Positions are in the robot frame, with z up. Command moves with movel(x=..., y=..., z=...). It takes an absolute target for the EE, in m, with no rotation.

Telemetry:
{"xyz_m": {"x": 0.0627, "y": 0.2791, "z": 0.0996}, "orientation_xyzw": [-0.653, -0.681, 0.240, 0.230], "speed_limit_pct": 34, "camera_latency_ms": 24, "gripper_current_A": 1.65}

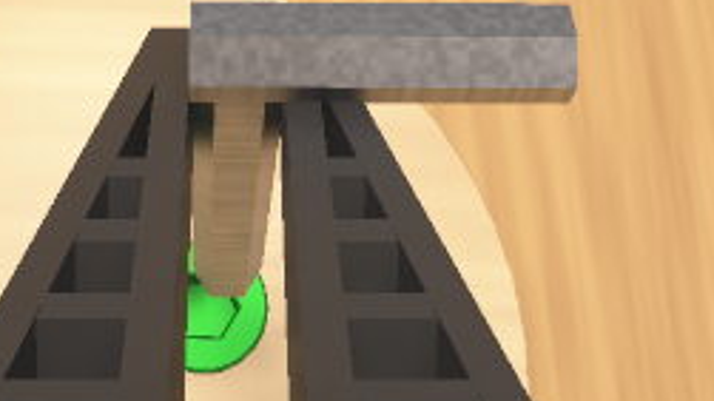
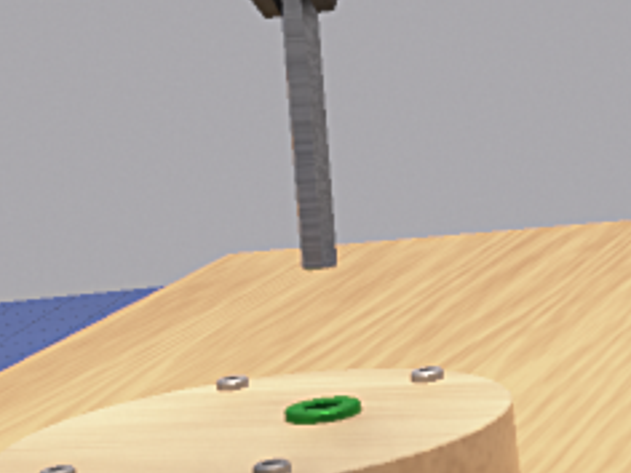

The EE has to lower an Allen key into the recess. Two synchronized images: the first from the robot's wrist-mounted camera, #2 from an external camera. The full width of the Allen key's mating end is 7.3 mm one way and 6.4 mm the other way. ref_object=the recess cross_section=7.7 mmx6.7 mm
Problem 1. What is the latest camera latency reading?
24 ms

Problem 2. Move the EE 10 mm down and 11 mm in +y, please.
movel(x=0.0627, y=0.2901, z=0.0896)
